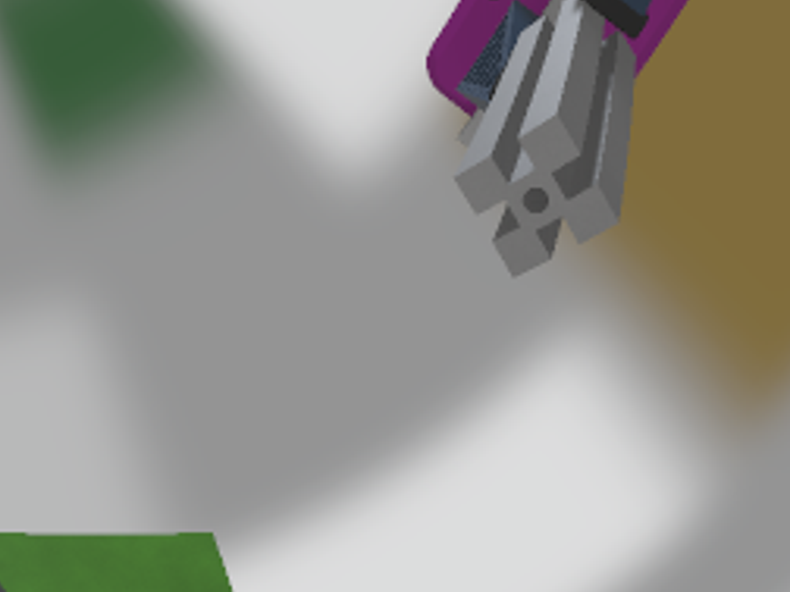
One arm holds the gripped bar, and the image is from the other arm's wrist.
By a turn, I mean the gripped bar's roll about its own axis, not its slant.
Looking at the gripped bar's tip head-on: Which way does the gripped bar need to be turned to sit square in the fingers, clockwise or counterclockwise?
Counterclockwise

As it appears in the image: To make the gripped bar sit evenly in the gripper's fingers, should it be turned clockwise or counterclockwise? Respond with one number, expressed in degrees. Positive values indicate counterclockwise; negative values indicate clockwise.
20

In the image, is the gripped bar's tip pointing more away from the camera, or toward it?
Toward

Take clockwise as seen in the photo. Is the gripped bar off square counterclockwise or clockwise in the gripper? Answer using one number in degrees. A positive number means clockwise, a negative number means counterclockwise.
20

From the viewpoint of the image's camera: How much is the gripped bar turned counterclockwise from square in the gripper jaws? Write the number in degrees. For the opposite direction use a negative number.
-20
